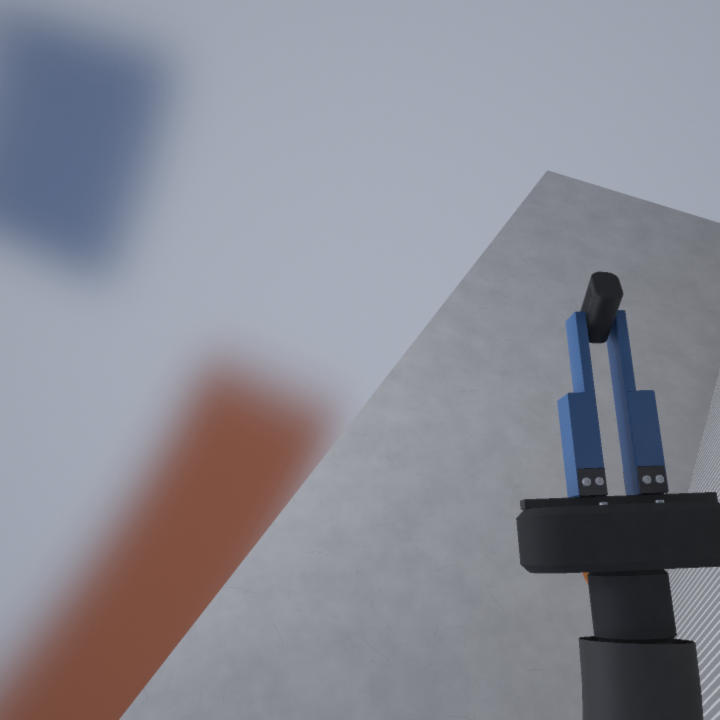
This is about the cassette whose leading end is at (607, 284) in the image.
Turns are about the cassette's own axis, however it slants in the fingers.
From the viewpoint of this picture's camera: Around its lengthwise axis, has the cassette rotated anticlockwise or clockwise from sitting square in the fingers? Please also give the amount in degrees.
7° clockwise
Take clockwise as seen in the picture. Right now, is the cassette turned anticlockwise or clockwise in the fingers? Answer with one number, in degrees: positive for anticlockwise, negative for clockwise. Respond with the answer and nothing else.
-7
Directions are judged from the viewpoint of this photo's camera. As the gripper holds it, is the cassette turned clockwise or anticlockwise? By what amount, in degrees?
7° clockwise
